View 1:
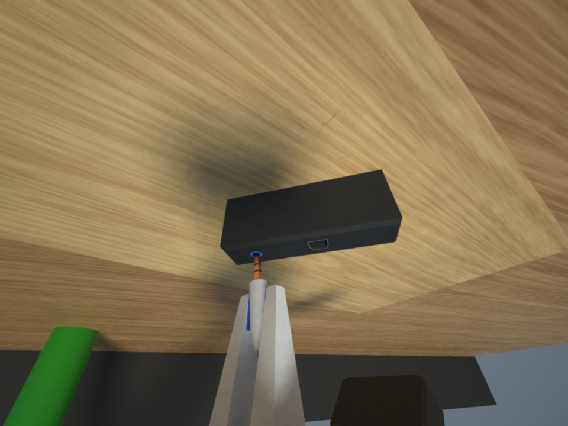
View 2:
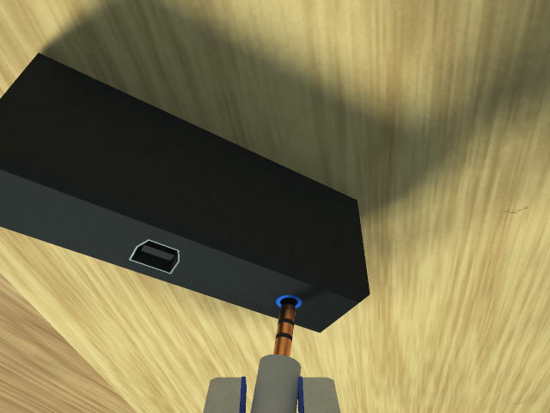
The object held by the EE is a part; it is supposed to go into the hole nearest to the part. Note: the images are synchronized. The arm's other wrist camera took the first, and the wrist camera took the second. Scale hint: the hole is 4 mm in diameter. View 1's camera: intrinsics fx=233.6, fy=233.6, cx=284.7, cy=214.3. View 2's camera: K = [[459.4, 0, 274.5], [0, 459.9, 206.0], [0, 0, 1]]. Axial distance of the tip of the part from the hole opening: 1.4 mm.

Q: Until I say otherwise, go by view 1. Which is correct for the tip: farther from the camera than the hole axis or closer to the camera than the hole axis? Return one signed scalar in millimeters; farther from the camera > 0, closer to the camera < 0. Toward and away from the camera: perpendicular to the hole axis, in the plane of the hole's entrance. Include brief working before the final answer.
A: View 1: tip at [257, 257], hole at [256, 254]
View 2: tip at [288, 306], hole at [288, 302]
Let g be the gap along the axis, d the offset away from view 1's camera, and s the offset to the right in view 1
s ≈ 0.5 mm
In view 1 it looks 1.4 mm out along the axis: 0.88 g + 0.47 d = 1.4
In view 2 it looks 0.9 mm out along the axis: 0.84 g - 0.34 d - 0.42 s = 0.9
Solving: g = 1.4 mm, d = 0.3 mm
Answer: +0.3
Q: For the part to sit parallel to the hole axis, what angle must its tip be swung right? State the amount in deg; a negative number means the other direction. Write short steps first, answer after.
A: Tip at [257, 257]
30 mm back along its center line: [260, 319]
If it were straight, that would be at [254, 321]
The difference has a component of 5.8 px right
At about 2.42 px/mm, that's 5.8 / 2.42 = 2.4 mm
Its tail end leans asin(2.4 / 30) = 5° that way, so its tip points left
Answer: +5
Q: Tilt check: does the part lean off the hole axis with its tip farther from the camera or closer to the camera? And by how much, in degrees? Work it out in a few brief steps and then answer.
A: If it were straight, the part would be seen about 63° from end-on
It's seen about 58° from end-on
Its tail end leans 63 - 58 = 5° closer to the camera, so its tip points farther from the camera
Answer: Farther, 5°
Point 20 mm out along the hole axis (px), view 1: [254, 294]
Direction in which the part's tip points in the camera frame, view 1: [-0.13, -0.74, 0.66]
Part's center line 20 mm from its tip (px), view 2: [276, 394]
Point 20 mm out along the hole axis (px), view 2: [287, 389]
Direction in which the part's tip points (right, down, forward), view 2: [0.14, -0.69, 0.71]
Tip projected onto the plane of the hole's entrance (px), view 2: [288, 300]
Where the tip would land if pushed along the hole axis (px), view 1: [257, 254]
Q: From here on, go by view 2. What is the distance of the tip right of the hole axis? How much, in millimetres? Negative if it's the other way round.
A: -0.1
